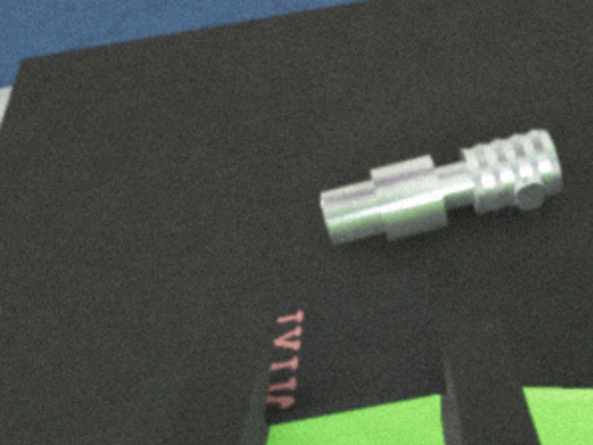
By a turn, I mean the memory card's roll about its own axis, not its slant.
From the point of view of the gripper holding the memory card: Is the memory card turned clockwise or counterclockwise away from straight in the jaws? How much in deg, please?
Counterclockwise, 11.5 degrees
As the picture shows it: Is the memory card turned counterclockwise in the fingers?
Yes
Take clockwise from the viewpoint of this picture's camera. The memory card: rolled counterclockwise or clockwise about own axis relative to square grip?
Counterclockwise
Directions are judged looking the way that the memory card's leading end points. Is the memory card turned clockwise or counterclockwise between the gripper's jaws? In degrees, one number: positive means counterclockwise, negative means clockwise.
11.5
